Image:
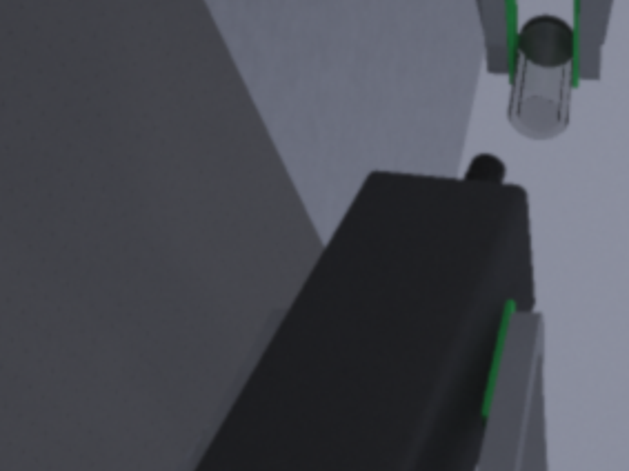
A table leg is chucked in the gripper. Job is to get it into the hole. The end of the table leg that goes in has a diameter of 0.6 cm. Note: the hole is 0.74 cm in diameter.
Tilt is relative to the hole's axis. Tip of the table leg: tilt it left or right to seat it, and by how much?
Left by 9°
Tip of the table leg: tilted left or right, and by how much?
Right by 9°
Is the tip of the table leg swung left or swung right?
It's swung right.
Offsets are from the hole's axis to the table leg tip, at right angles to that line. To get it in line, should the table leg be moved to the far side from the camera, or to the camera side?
To the far side from the camera, 1.5 mm.
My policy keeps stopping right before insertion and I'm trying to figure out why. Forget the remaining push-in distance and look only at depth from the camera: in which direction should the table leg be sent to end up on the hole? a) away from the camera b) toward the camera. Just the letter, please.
a
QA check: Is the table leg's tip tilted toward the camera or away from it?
The tip is tilted 4° away from the camera.
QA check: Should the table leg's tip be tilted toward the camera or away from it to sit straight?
The tip should be tilted 4° toward the camera.
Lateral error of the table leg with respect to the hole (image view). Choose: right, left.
Left
